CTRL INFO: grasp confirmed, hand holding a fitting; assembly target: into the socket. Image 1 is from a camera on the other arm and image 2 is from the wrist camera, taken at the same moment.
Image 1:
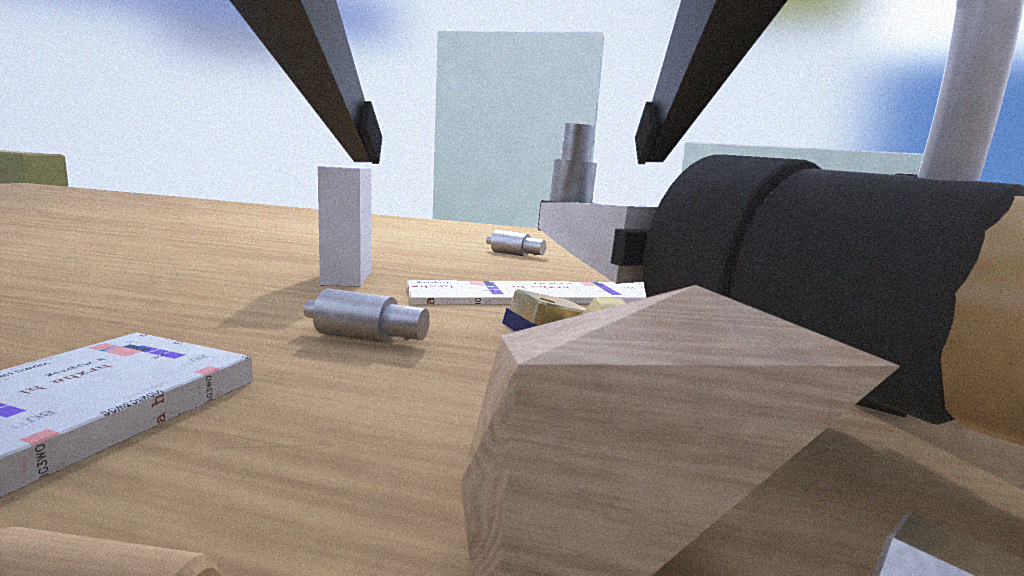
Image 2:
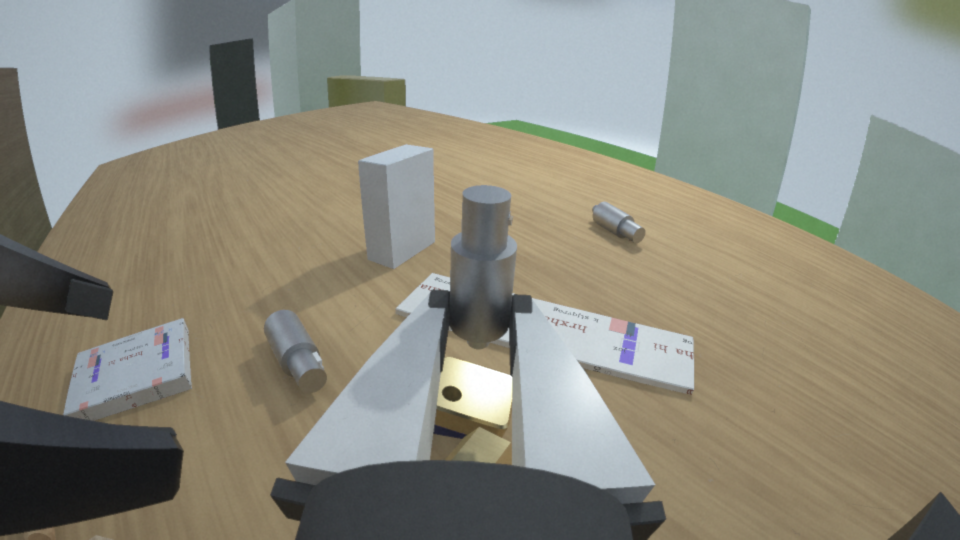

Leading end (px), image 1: (565, 244)
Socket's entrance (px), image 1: (547, 300)
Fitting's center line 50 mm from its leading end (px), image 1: (577, 148)
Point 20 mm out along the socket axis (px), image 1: (557, 264)
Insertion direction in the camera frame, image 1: [-0.27, 0.96, 0.11]
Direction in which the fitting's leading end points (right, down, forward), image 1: [-0.10, 0.97, 0.24]
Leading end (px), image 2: (478, 342)
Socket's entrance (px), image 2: (452, 393)
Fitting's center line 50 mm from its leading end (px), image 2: (485, 226)
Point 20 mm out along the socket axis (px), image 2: (462, 362)
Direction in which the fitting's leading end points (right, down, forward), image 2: [-0.05, 0.84, 0.53]
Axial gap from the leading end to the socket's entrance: 30.8 mm
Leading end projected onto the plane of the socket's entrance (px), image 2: (460, 391)
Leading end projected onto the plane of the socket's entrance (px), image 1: (549, 300)
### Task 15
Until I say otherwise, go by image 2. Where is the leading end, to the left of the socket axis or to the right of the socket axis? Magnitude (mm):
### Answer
Right, 3.1 mm
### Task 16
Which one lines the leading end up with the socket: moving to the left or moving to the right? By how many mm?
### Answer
Left, 3.1 mm
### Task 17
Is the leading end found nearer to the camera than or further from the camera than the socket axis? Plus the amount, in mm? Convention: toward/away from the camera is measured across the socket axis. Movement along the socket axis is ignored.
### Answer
Further, 2.8 mm
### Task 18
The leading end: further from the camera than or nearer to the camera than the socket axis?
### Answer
Further
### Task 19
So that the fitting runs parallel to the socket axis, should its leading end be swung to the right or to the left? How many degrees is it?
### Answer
Left, 12.0°
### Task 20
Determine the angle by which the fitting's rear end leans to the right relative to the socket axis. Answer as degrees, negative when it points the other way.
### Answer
-12.0
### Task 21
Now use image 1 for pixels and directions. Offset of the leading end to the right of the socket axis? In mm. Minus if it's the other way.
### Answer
1.2
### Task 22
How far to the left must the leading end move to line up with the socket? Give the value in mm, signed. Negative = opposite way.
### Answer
1.2
